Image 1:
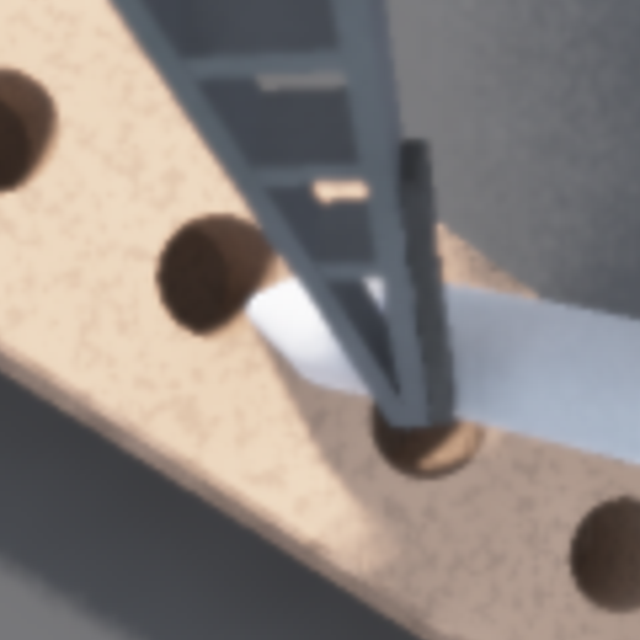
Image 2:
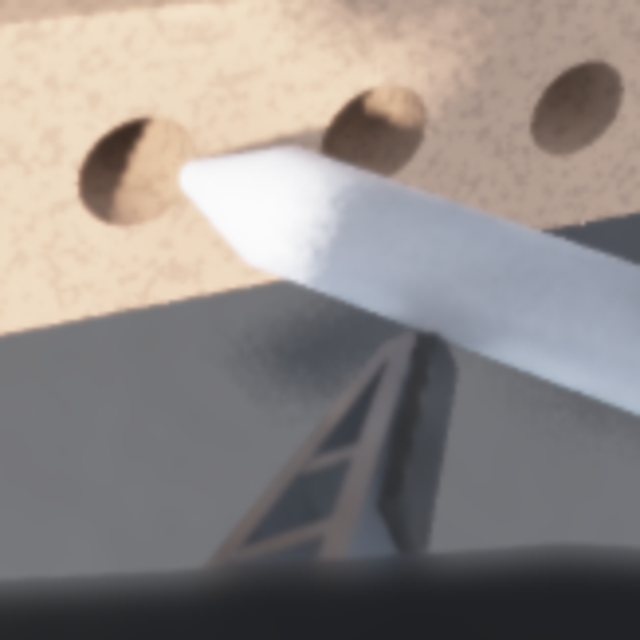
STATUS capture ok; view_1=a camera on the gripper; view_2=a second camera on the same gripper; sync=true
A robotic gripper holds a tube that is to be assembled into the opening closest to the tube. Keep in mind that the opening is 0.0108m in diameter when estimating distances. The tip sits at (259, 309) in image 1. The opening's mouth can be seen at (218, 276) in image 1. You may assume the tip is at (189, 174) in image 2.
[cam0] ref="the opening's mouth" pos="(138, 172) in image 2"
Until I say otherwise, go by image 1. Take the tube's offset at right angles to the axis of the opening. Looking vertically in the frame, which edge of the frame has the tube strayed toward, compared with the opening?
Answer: The bottom edge

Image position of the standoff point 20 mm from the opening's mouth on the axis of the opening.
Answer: (276, 271)

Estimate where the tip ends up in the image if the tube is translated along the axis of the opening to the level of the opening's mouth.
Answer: (257, 309)

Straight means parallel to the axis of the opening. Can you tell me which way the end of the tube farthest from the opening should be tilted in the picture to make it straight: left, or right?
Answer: Left

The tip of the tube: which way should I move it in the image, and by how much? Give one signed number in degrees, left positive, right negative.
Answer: -28°

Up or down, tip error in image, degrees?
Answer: Up 9°

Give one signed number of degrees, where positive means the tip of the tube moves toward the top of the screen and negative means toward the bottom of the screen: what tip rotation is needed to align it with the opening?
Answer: -9

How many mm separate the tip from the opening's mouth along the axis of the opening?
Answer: 1 mm

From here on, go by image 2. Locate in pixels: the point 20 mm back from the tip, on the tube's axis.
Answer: (386, 247)

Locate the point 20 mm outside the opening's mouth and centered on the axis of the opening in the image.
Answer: (232, 317)

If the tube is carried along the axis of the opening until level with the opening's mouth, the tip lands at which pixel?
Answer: (186, 170)

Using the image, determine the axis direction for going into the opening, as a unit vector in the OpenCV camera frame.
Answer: [-0.55, -0.59, 0.59]

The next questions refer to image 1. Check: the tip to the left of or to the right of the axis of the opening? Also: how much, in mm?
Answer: 3 mm right

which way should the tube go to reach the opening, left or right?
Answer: left
